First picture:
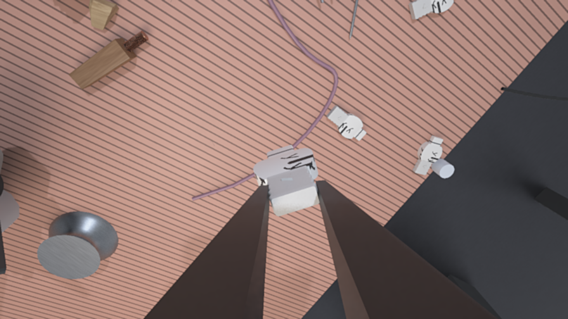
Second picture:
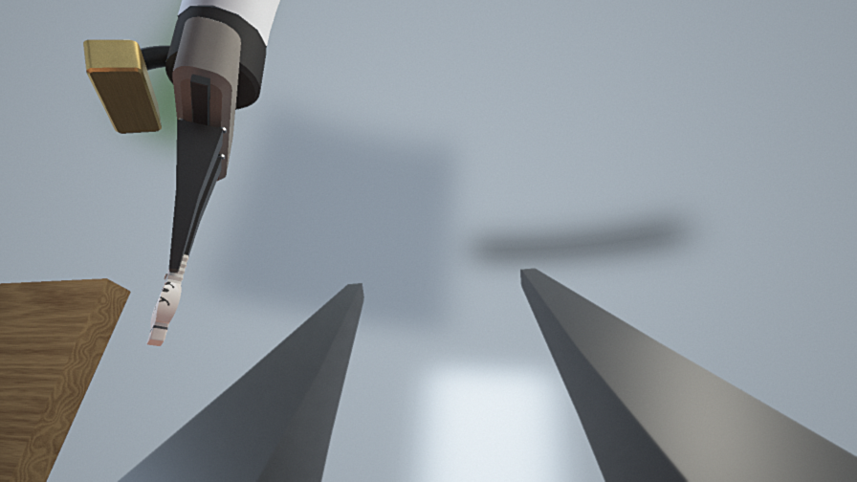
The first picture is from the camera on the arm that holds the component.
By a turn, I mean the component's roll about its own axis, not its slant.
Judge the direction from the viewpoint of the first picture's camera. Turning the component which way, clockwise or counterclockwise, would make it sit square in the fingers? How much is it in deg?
clockwise, 11 deg
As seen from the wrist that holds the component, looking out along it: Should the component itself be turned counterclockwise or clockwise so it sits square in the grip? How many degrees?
clockwise, 11 deg
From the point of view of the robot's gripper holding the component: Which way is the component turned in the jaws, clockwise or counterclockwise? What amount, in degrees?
counterclockwise, 11 deg
